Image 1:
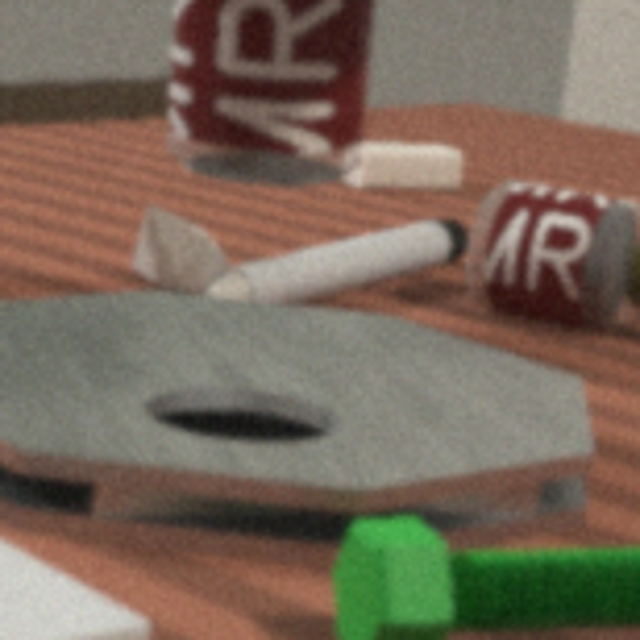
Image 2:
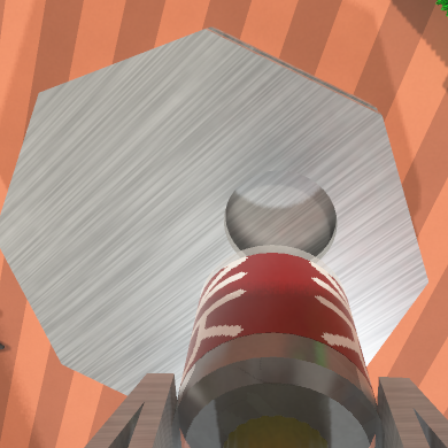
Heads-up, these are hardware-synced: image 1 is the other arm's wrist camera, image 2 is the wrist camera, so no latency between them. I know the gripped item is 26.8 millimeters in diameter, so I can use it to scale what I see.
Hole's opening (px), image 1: (241, 414)
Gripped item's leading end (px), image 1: (263, 168)
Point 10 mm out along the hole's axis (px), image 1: (247, 346)
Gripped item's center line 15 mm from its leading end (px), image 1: (271, 59)
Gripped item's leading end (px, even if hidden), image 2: (272, 305)
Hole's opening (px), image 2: (279, 223)
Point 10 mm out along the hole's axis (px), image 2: (278, 241)
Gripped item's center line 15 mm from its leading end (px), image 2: (273, 360)
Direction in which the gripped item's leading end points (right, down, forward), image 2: [0.09, -0.32, 0.94]
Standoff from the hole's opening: 35 mm
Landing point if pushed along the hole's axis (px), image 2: (279, 224)
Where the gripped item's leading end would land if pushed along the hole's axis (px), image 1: (241, 413)

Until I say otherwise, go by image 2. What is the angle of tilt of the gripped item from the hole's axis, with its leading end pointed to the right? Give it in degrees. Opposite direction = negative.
-3

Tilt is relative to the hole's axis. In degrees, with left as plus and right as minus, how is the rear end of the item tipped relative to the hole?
-3°

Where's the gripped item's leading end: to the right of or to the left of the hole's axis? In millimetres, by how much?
0 mm

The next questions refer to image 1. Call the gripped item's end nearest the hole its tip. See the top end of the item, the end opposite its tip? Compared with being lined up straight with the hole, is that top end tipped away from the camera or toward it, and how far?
Toward the camera, 3 degrees.

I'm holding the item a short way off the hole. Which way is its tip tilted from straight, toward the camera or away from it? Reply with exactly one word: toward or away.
away
